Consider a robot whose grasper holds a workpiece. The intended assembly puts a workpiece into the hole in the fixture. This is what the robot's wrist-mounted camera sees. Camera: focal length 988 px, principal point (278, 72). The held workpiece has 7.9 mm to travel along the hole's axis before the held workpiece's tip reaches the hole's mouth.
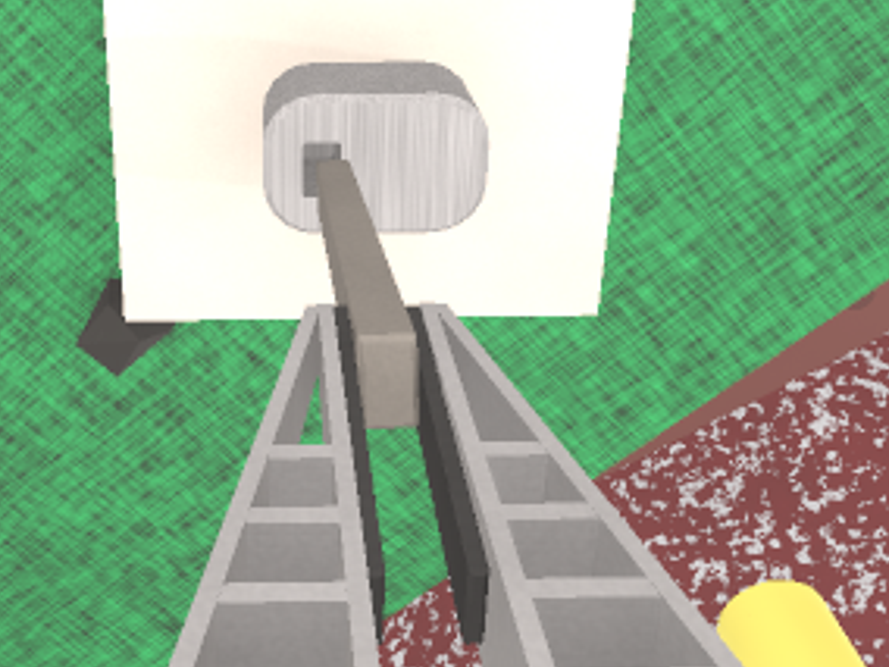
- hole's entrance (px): (321, 170)
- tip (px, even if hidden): (333, 186)
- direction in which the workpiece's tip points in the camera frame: [-0.01, -0.13, 0.99]
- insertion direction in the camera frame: [-0.01, -0.33, 0.94]
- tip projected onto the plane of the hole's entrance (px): (331, 170)
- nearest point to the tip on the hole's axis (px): (323, 186)
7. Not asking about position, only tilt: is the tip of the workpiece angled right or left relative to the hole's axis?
left
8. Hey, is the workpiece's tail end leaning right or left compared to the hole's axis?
right
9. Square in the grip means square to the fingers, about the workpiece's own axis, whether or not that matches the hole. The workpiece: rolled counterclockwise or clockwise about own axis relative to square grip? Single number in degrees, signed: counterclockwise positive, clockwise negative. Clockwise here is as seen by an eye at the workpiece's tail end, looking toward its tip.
+2.3
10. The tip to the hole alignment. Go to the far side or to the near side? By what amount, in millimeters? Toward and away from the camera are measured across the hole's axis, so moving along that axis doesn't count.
near side, 0.3 mm
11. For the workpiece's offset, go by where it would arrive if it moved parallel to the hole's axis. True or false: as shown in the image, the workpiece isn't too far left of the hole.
True
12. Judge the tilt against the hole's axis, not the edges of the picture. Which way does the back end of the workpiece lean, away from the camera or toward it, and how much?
Toward the camera, 11.9 degrees.
